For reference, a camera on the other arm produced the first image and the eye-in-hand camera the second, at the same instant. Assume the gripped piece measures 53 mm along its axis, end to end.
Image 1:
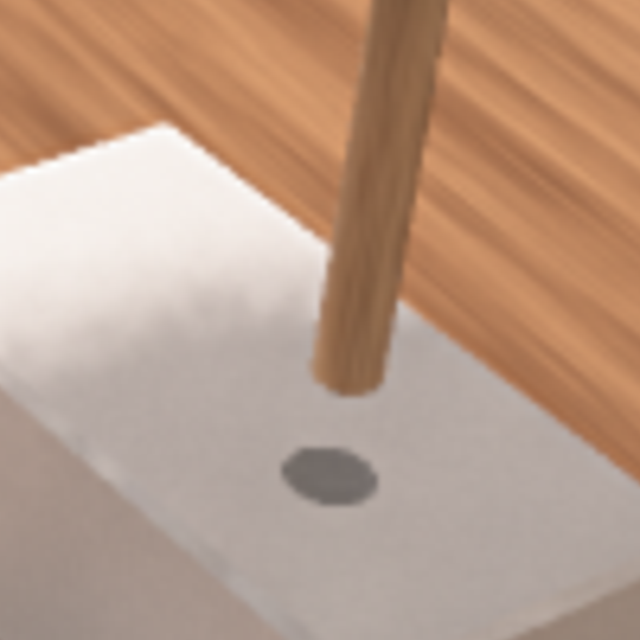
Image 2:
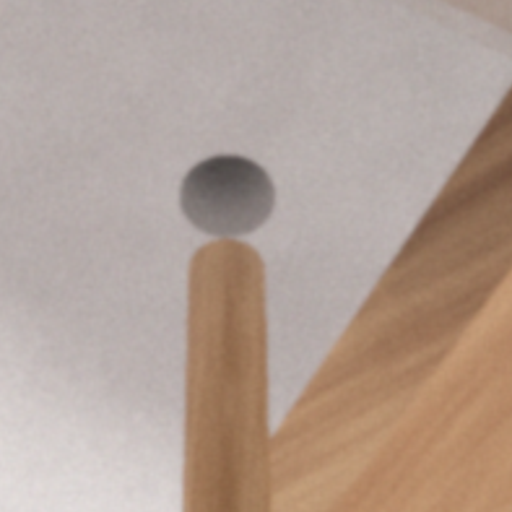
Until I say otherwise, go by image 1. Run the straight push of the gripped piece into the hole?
Yes. It's lined up and straight, so slide it straight in.
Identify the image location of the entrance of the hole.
[330, 476]
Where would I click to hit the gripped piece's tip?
[346, 380]
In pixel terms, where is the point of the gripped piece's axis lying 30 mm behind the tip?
[404, 33]
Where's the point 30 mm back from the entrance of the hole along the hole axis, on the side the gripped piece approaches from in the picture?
[386, 138]
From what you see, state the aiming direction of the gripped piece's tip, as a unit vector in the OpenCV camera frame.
[-0.11, 0.90, 0.42]
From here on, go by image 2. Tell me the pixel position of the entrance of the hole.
[227, 196]
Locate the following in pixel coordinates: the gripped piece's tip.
[226, 265]
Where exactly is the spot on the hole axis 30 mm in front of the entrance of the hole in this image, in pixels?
[227, 461]
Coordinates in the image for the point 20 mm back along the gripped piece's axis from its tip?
[226, 449]
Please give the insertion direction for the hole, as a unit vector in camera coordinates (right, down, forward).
[0.00, -0.72, 0.69]
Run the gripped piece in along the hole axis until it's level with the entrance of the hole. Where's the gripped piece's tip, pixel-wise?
[226, 197]
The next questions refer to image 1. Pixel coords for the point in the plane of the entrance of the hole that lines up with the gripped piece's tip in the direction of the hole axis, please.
[330, 475]
